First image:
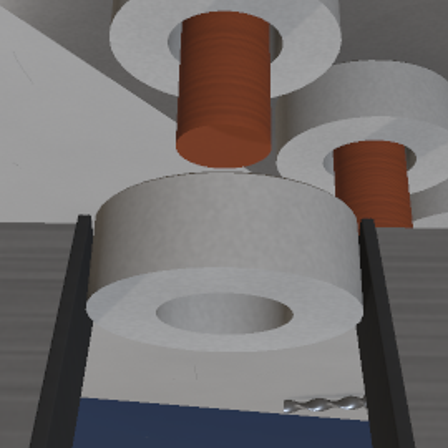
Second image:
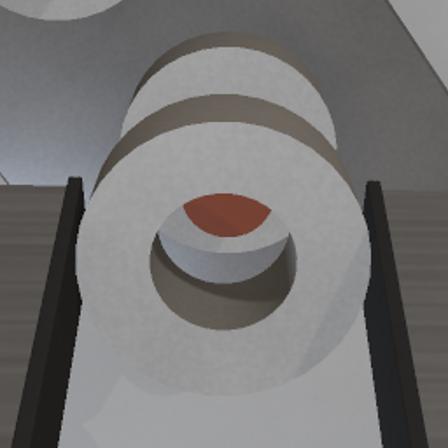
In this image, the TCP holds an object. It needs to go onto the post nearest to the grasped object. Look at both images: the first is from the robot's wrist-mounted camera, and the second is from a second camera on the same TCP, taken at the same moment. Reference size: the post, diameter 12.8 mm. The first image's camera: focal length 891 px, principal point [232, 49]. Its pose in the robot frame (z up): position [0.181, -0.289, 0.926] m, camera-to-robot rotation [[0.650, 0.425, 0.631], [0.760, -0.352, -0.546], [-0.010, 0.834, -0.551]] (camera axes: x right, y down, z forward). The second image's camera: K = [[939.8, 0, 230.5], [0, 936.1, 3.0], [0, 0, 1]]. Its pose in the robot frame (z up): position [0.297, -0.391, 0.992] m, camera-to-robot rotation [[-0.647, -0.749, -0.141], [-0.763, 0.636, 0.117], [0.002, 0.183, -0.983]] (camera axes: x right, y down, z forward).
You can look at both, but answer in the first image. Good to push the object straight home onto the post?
Yes. It's lined up and straight, so push it straight on.
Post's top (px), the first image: [223, 147]
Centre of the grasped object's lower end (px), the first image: [226, 227]
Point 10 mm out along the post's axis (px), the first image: [222, 218]
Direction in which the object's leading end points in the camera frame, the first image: [0.01, -0.83, 0.55]
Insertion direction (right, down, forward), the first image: [0.01, -0.83, 0.55]
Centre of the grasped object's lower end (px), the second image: [223, 221]
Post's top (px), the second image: [227, 193]
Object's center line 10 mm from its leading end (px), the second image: [223, 258]
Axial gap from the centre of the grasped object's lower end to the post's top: 1.09 cm
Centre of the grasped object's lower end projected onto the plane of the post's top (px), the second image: [224, 188]
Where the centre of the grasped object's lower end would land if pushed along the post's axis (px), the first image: [227, 150]
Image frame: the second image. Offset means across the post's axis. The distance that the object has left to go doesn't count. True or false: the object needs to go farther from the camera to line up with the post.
True
